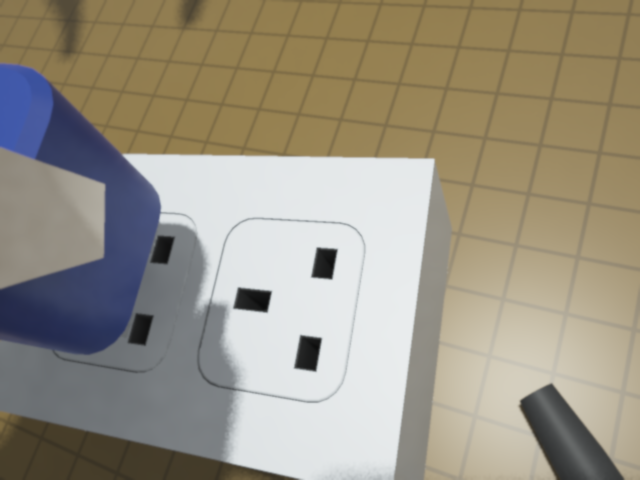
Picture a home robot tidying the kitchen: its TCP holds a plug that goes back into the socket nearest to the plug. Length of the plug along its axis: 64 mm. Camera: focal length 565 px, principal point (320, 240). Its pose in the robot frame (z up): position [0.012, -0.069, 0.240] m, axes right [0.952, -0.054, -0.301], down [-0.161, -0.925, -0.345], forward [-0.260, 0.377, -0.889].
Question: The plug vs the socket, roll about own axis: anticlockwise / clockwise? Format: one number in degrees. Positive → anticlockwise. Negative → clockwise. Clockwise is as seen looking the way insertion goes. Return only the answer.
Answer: -0.7
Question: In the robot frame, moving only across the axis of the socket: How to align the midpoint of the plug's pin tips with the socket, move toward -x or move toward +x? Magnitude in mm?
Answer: 0.0 mm
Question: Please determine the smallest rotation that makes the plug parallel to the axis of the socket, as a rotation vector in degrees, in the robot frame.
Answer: [-2, -9, 0]
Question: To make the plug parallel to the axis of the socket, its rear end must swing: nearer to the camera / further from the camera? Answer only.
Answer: Further
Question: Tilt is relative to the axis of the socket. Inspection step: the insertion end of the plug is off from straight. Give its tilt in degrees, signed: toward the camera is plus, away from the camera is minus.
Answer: -8.9°
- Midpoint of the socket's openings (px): (122, 285)
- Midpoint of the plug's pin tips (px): (103, 276)
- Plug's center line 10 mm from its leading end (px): (82, 265)
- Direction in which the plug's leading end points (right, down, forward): [0.15, 0.33, 0.93]
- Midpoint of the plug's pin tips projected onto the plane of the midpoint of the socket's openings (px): (122, 285)
